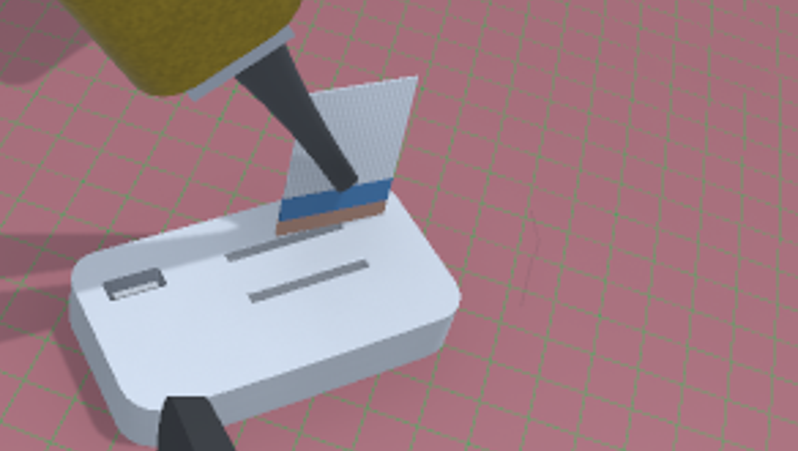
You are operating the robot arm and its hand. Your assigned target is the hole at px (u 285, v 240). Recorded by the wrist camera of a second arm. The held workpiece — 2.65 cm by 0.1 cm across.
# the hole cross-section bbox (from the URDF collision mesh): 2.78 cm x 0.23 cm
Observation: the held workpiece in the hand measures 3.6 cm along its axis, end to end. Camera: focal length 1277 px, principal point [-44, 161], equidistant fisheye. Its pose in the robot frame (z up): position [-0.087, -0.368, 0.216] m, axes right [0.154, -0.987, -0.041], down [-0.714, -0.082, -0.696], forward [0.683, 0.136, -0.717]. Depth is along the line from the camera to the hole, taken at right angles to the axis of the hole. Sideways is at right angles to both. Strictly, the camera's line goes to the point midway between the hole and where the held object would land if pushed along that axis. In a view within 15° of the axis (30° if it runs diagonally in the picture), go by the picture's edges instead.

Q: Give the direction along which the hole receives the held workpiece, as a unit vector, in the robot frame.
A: [0.00, 0.00, -1.00]
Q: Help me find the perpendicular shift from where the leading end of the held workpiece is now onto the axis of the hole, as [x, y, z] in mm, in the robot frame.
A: [-4.7, 9.7, 0.0]
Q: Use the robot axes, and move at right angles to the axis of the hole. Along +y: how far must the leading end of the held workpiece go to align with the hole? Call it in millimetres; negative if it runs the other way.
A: 9.7
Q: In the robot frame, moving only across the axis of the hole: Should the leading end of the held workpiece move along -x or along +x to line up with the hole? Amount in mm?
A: 4.7 mm -x
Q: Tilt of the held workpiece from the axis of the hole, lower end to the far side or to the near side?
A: near side
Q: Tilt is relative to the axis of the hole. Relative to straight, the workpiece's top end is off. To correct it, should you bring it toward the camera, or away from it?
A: toward
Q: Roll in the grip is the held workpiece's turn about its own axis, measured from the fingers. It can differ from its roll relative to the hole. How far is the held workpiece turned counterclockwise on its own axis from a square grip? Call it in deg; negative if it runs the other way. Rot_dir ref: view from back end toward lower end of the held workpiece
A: -0.1
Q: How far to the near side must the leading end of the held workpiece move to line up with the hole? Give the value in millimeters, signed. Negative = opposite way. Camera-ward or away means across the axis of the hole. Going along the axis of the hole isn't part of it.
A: 6.7
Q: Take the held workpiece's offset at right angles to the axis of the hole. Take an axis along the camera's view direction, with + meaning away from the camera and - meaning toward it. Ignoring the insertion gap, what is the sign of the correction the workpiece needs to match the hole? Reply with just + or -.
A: -
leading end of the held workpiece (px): [330, 223]
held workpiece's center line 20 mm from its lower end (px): [348, 149]
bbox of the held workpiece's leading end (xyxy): [275, 211, 382, 236]
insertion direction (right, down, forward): [0.04, 0.70, 0.72]
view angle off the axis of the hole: 41.8°
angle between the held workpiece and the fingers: 37.5°
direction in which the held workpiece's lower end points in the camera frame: [0.00, 0.78, 0.62]
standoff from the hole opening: 1.1 mm
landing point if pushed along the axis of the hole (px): [329, 227]
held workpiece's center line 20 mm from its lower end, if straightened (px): [347, 157]
